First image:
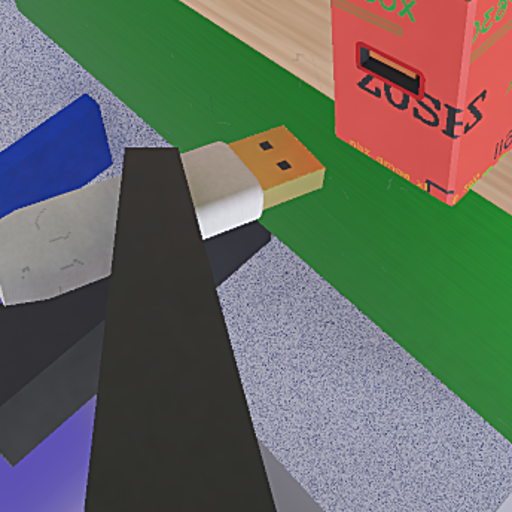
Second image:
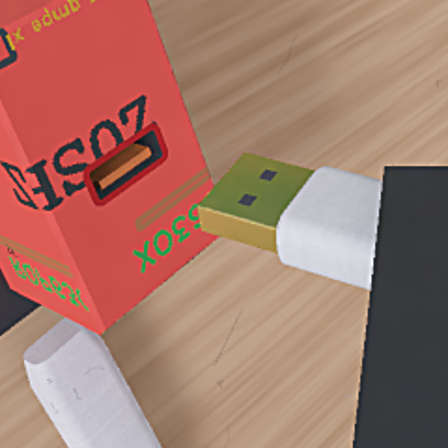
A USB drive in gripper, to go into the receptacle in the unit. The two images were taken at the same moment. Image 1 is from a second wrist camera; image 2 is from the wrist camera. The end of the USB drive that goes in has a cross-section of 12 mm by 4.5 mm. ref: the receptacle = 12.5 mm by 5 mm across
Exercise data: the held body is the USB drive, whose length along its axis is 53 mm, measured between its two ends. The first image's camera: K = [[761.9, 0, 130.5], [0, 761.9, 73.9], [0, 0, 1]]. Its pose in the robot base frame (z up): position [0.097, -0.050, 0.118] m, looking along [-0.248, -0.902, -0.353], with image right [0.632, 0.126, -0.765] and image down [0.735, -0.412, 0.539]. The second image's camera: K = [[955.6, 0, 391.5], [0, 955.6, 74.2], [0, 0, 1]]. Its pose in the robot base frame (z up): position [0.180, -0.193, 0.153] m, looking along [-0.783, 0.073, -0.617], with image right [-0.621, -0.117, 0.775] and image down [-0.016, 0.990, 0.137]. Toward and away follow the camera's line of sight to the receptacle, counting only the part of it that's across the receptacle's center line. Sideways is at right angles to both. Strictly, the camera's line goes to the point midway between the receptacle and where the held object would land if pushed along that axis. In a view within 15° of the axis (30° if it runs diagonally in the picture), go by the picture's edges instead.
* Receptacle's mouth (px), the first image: [389, 70]
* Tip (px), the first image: [302, 155]
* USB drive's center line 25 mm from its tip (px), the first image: [168, 203]
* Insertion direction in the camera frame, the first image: [0.76, -0.54, 0.35]
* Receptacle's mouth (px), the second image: [127, 164]
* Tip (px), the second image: [222, 190]
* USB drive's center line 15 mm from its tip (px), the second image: [322, 218]
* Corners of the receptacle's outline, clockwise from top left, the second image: [87, 173], [153, 128], [163, 155], [99, 201]
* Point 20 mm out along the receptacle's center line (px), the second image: [215, 192]
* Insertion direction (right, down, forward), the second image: [-0.77, -0.14, 0.62]
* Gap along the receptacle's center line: 23.2 mm
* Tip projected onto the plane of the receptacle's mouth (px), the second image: [118, 157]
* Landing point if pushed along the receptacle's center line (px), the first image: [392, 79]

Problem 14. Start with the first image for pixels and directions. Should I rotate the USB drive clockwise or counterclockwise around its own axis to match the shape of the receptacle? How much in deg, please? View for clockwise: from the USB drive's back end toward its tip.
0°

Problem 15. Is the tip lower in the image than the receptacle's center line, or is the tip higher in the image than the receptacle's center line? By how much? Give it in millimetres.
Lower, 1.6 mm

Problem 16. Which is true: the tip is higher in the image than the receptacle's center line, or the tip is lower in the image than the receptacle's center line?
Lower

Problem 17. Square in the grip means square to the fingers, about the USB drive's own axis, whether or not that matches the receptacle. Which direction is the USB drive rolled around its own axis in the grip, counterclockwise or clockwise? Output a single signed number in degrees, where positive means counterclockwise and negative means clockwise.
0

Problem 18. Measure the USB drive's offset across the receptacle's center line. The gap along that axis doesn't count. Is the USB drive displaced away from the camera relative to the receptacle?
Yes

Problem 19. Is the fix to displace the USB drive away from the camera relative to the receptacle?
No

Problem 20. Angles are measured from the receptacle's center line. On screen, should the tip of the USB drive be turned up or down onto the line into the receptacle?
up
